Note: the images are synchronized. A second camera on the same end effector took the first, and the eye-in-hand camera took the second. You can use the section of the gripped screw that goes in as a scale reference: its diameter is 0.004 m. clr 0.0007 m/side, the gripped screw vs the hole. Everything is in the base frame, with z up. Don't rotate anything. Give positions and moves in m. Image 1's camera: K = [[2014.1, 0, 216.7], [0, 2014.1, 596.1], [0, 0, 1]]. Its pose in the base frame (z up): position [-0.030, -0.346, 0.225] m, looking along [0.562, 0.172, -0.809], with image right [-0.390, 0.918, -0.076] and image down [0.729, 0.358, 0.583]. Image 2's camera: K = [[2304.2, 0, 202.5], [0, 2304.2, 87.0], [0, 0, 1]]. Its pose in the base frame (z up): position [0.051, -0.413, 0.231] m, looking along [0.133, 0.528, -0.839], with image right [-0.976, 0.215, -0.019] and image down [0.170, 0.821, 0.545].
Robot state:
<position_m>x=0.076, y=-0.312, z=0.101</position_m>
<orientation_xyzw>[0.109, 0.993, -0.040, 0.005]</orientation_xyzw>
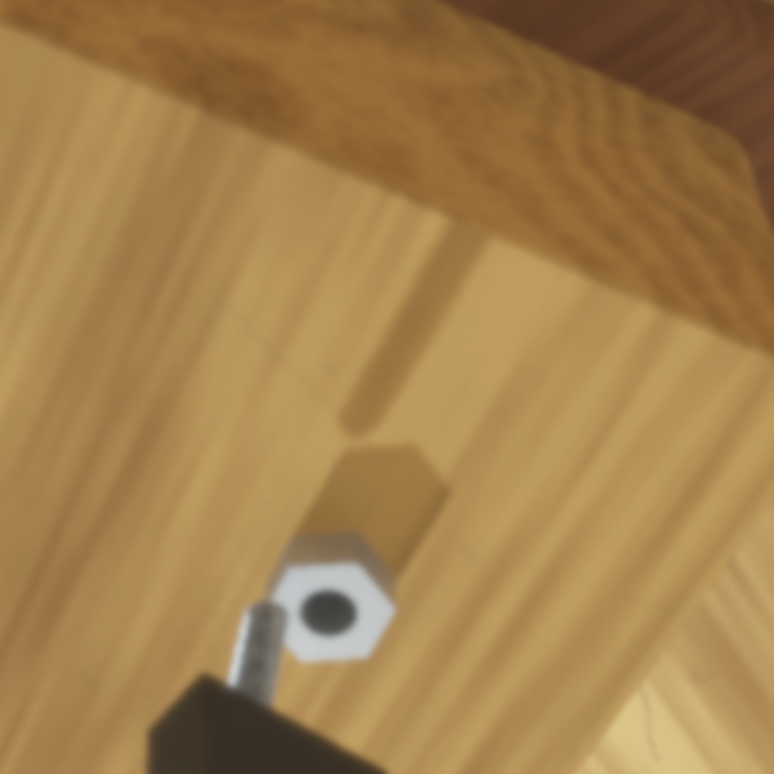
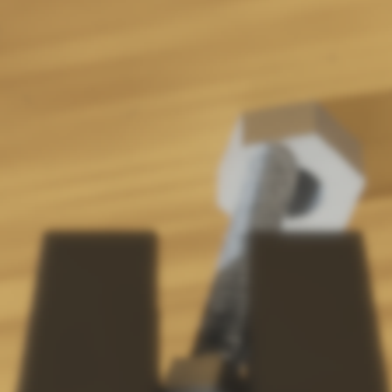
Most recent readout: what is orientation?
[0.109, 0.993, -0.040, 0.005]
